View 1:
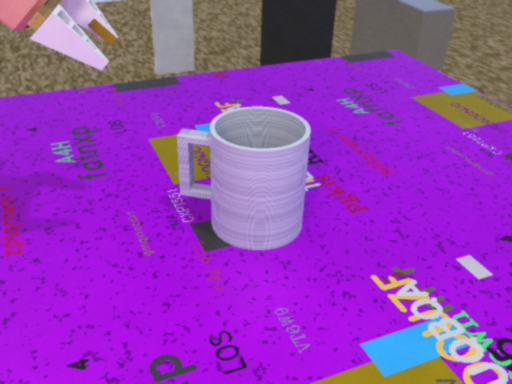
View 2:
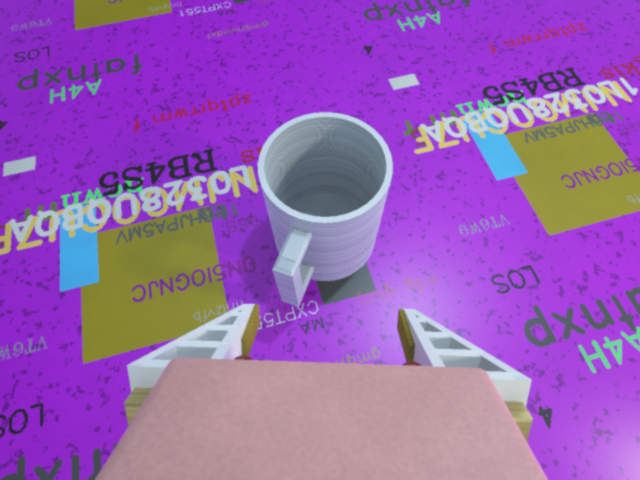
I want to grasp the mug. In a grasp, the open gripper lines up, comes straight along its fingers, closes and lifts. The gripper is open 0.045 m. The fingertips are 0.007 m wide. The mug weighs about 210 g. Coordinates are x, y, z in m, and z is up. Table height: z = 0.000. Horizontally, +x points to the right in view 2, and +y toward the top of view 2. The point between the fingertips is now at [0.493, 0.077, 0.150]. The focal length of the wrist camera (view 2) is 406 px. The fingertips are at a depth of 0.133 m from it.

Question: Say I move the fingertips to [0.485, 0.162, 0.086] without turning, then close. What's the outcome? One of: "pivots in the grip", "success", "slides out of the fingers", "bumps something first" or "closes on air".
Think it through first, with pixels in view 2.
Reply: Open fingertips: [272, 197] and [352, 199]
Their height above the table: 0.086 m
Way in: a finger hits the mug at [357, 208].
Answer: bumps something first

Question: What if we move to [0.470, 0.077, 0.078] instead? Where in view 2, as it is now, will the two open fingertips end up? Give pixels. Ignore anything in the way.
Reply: [234, 354] and [326, 357]

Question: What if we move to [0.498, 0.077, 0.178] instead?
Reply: [262, 284] and [432, 289]

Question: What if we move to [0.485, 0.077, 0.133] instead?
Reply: [244, 326] and [367, 330]

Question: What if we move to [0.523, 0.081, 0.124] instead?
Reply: [345, 321] and [462, 325]
